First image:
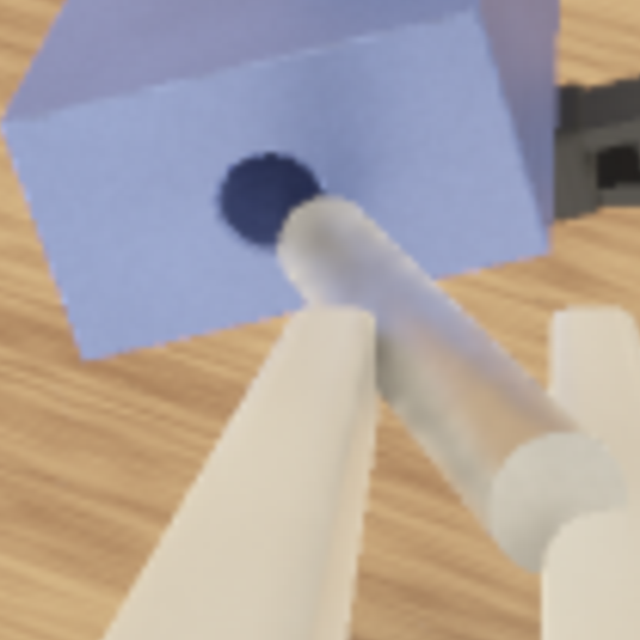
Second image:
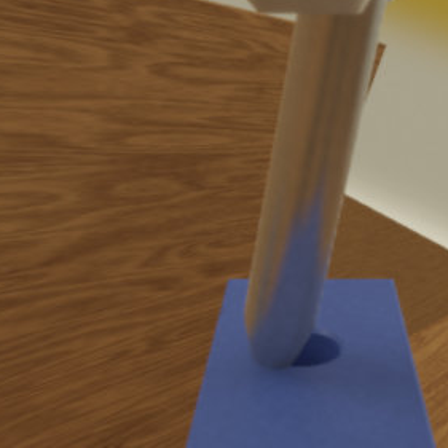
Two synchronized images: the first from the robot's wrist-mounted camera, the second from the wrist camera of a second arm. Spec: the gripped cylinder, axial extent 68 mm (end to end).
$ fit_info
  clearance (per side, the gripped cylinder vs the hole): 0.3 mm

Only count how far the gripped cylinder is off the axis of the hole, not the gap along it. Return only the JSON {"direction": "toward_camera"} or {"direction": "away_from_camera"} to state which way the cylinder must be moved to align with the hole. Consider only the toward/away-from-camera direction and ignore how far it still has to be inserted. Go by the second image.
{"direction": "away_from_camera"}
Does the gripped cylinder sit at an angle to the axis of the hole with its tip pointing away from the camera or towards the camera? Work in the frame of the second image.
away
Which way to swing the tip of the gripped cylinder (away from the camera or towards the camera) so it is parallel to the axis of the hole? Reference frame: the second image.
towards
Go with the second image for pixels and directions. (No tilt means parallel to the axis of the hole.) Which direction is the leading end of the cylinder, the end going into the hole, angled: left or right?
left
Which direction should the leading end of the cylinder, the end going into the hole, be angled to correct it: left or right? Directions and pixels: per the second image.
right
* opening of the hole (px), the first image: (271, 203)
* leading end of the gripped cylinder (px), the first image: (316, 234)
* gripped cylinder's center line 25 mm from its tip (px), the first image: (383, 308)
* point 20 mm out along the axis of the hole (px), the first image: (235, 331)
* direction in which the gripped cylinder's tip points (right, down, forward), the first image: [-0.28, -0.02, 0.96]
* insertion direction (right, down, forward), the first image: [0.00, -0.28, 0.96]
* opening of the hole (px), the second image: (302, 345)
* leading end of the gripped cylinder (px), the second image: (273, 348)
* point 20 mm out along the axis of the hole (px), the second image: (302, 156)
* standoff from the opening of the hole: 1.1 mm
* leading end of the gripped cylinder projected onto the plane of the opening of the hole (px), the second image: (273, 359)
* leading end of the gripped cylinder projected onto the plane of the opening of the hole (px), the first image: (317, 227)
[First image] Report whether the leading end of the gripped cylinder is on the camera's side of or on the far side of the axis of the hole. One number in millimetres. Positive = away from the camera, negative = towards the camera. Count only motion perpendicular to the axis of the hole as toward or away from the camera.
1.1
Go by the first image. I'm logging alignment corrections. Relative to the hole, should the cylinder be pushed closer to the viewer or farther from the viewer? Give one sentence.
It should be pushed closer to the viewer.
